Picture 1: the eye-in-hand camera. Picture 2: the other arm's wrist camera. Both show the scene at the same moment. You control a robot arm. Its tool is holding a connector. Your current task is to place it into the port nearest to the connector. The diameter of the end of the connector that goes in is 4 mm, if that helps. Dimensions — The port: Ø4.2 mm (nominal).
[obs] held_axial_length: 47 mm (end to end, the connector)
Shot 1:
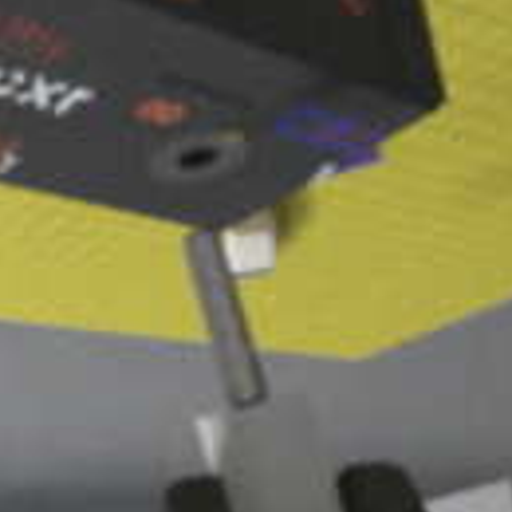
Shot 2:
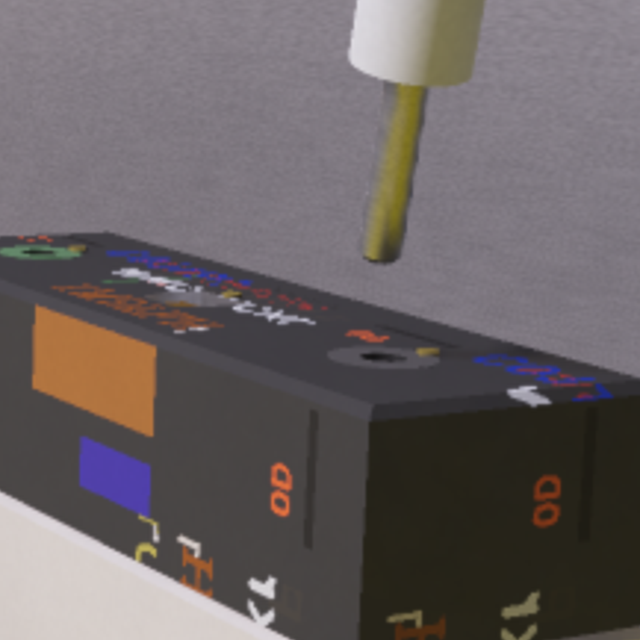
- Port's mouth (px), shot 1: [197, 157]
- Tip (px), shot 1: [199, 231]
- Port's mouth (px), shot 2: [383, 358]
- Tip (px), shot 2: [378, 258]
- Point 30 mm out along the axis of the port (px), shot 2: [401, 17]
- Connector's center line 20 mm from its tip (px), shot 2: [414, 43]
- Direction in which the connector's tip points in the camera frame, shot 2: [-0.12, 0.91, 0.39]
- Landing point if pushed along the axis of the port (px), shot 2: [373, 354]
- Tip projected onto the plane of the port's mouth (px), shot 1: [187, 154]
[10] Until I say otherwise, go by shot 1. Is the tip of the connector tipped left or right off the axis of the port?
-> Left
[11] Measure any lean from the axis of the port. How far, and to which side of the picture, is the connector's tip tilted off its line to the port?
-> 7.4° to the left
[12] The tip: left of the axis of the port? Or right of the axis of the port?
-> Left
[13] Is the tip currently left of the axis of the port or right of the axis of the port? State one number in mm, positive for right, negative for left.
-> -1
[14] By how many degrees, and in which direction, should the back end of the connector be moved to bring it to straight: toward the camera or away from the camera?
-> 13.5°, toward the camera
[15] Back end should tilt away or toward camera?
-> toward
